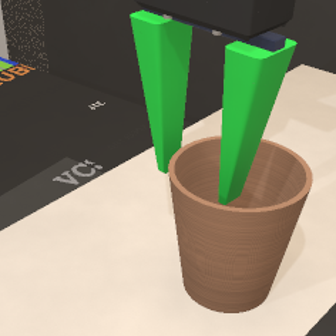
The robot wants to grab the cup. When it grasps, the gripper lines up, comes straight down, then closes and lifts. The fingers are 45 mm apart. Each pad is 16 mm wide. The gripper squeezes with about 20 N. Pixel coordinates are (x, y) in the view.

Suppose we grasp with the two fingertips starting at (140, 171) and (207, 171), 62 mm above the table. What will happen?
A finger hits the cup on the way in.
